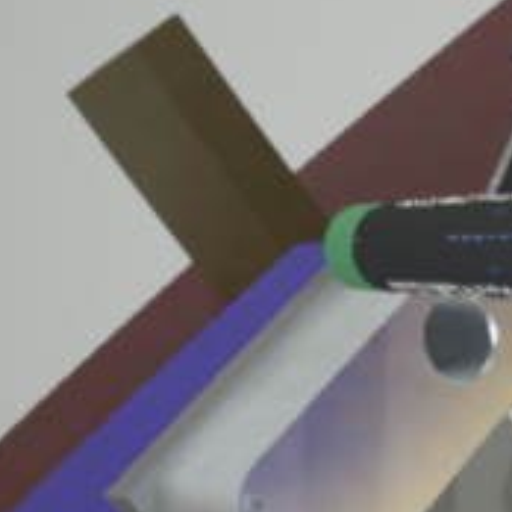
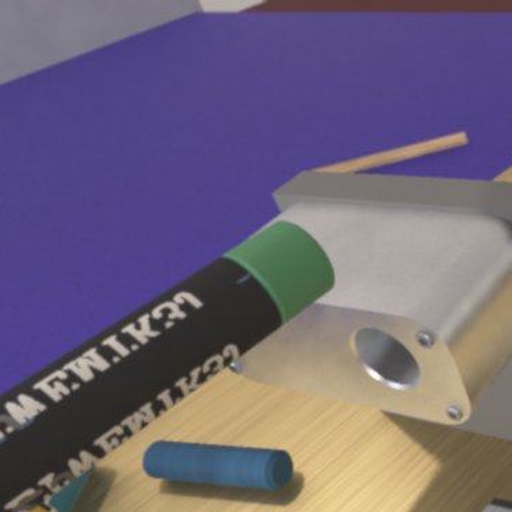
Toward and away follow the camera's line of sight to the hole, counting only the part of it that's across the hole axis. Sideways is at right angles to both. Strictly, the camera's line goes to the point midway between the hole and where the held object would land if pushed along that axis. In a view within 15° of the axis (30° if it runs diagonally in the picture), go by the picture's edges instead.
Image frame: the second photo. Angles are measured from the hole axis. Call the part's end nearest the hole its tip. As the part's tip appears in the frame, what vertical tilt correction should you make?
Tip tilted up
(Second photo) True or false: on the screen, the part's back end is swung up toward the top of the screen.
True
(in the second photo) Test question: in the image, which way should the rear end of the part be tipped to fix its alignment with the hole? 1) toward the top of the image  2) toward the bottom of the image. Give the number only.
2
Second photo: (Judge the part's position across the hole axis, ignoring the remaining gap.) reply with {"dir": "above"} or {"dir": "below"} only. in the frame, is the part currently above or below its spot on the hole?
{"dir": "above"}
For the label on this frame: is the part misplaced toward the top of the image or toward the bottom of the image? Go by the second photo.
Top
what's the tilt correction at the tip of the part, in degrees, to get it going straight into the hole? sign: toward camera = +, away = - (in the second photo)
-9°
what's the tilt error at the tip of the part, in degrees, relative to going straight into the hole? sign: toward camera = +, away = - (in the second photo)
+9°
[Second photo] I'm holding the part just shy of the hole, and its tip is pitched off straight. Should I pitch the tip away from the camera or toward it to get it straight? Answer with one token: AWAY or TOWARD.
AWAY
